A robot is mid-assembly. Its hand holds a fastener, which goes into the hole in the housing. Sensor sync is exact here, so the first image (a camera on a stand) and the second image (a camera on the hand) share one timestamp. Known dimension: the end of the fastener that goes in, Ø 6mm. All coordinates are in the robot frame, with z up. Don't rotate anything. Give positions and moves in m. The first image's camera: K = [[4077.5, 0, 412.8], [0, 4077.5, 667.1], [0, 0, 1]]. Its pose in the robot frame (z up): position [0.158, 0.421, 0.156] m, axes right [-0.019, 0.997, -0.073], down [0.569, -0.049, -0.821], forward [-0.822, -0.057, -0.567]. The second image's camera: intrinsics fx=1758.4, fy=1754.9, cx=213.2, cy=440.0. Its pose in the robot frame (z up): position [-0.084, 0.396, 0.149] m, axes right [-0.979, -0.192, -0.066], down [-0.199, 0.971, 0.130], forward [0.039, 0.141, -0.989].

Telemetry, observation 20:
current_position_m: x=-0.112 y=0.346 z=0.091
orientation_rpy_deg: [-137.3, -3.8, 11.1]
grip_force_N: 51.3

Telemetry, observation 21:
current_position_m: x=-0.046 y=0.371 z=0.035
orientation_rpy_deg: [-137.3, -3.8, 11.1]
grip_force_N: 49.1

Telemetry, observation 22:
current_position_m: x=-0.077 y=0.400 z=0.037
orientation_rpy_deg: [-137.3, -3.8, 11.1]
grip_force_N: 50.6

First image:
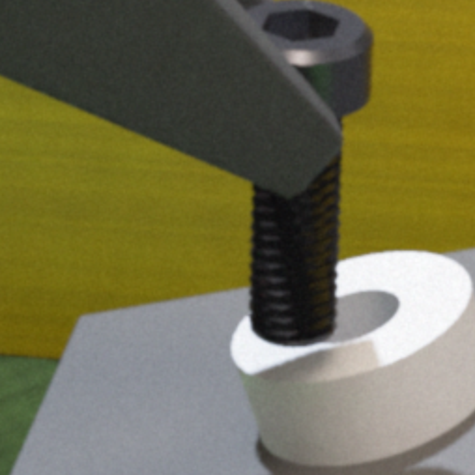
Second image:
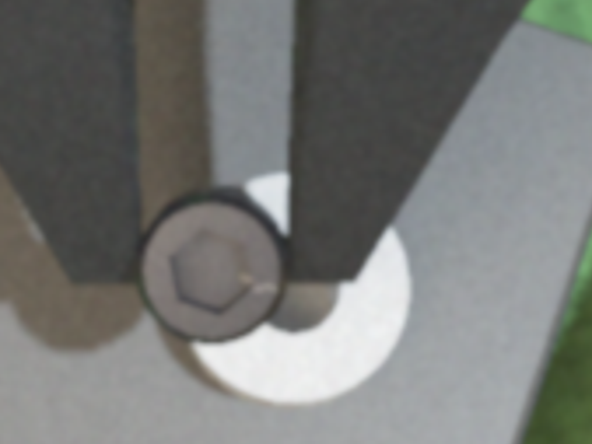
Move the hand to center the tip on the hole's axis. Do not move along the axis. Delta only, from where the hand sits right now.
x=-0.006 y=0.003 z=0.000
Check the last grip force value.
50.6 N
